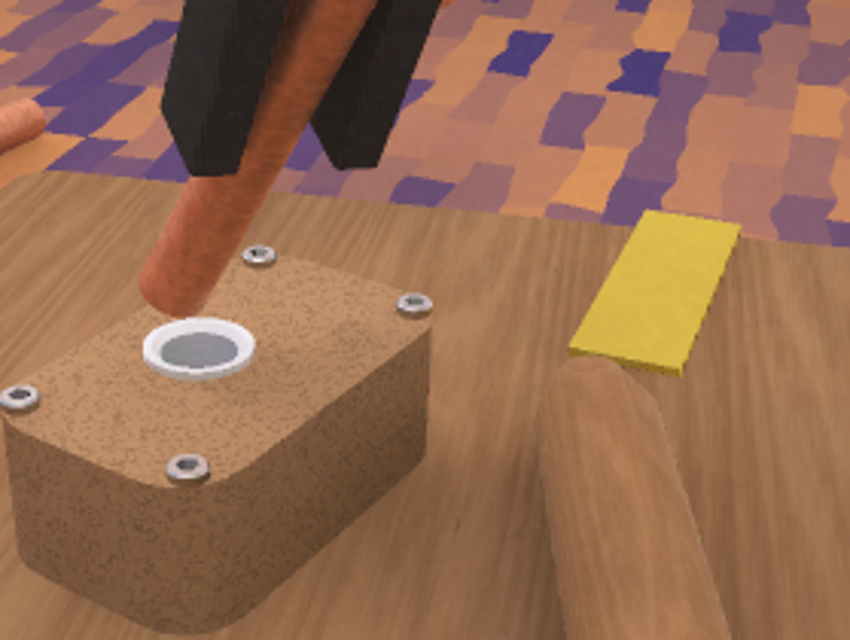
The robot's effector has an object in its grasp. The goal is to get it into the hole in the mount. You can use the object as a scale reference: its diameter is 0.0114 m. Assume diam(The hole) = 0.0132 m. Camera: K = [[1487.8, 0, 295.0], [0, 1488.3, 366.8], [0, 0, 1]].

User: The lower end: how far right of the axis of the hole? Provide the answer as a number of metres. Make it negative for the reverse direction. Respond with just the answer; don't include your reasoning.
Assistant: -0.0040

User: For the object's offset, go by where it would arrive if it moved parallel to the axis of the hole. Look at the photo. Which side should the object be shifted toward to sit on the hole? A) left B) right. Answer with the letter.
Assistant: B

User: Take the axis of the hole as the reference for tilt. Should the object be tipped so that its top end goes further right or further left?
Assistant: left

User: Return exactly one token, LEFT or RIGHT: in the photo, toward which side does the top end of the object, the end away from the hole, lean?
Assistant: RIGHT

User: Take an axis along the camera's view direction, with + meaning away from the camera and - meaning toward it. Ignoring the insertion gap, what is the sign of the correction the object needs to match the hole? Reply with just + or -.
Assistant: +

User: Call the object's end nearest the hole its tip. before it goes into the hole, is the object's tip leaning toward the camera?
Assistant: no

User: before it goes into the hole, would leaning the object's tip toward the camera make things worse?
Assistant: no

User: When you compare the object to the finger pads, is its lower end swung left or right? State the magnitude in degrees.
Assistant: left, 9 degrees
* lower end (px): [171, 290]
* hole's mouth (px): [198, 344]
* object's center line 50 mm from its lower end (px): [301, 50]
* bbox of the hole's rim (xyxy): [159, 325, 238, 364]
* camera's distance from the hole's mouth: 24.8 cm
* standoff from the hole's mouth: 0.0128 m
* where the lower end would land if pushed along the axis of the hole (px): [175, 360]
